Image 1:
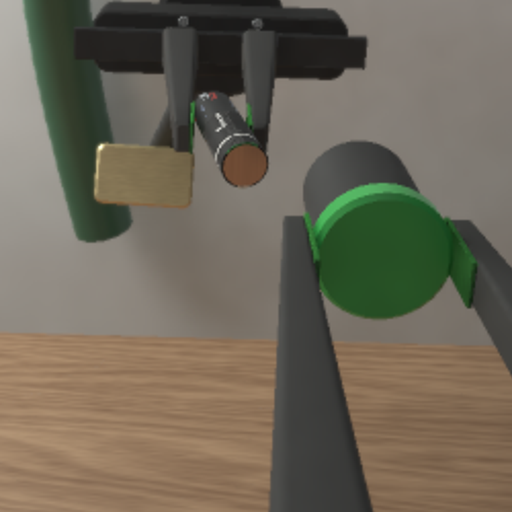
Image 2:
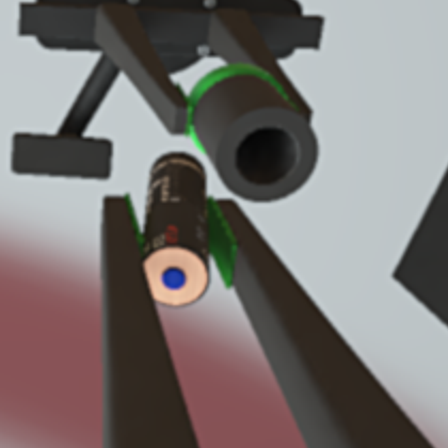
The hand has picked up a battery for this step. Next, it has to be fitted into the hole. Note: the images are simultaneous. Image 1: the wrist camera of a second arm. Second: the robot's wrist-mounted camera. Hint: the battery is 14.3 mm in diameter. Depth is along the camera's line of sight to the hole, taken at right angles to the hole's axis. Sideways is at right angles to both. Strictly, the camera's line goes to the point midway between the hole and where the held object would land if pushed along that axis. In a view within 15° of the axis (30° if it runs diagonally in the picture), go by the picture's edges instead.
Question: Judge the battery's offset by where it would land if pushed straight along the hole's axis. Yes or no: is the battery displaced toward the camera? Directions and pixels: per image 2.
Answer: Yes
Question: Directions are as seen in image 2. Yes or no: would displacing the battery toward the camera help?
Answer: No
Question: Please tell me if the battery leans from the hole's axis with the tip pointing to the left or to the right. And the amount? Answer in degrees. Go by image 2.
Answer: 10 deg right
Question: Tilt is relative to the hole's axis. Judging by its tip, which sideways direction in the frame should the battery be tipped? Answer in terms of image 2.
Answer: Left
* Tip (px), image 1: [245, 165]
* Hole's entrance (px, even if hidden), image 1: [356, 191]
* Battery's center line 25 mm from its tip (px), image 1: [227, 136]
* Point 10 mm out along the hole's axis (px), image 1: [350, 177]
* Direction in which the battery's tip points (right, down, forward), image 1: [0.18, 0.34, -0.92]
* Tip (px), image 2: [177, 176]
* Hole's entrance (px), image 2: [267, 156]
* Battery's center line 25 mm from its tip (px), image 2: [176, 220]
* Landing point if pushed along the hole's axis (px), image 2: [163, 146]
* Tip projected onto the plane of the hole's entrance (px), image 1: [247, 194]
